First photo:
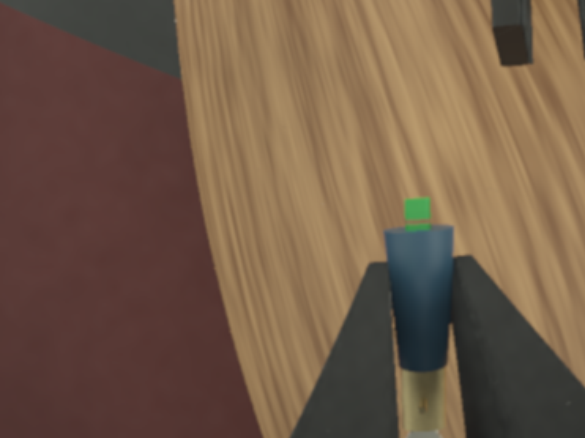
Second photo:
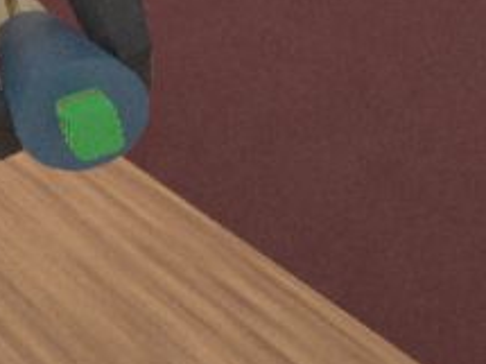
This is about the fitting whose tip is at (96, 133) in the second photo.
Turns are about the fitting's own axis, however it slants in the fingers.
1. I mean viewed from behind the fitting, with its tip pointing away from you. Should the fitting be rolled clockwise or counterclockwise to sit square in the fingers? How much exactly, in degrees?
Clockwise, 7.6 degrees

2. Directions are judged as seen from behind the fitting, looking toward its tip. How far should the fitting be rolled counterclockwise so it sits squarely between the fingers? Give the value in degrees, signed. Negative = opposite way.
-7.6

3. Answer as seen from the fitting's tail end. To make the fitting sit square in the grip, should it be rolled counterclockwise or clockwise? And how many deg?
Clockwise, 7.6 degrees

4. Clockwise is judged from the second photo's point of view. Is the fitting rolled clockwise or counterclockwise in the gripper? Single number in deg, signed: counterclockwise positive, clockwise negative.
-7.6
